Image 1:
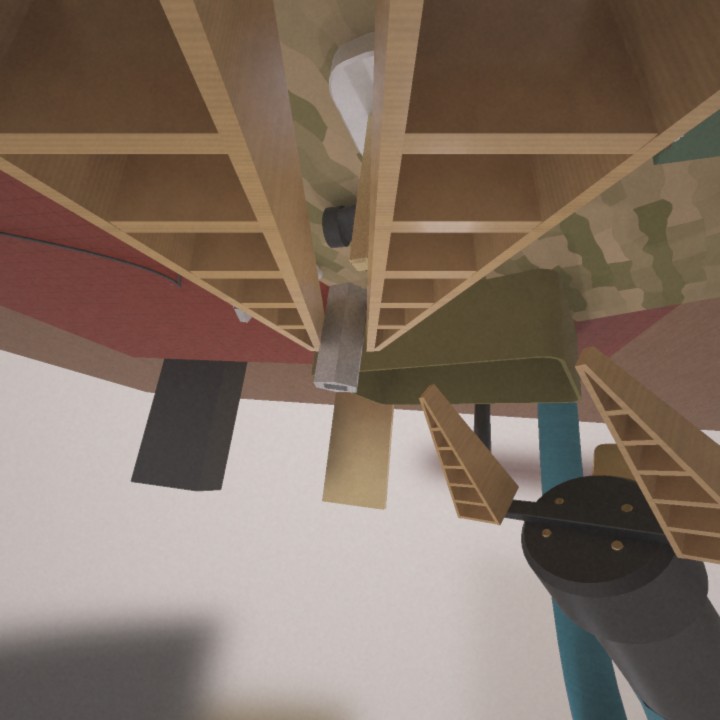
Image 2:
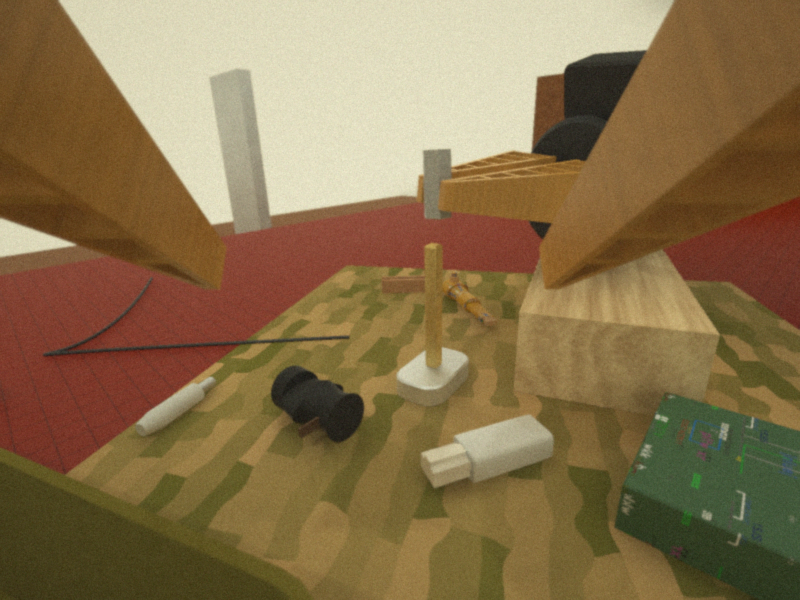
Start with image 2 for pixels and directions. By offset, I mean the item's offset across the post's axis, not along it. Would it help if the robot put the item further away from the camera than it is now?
No
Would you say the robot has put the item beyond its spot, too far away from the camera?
Yes
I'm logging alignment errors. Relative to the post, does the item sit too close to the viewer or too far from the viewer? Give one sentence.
It sits too far from the viewer.
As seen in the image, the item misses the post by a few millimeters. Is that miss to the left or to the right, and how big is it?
To the right, 2.1 mm
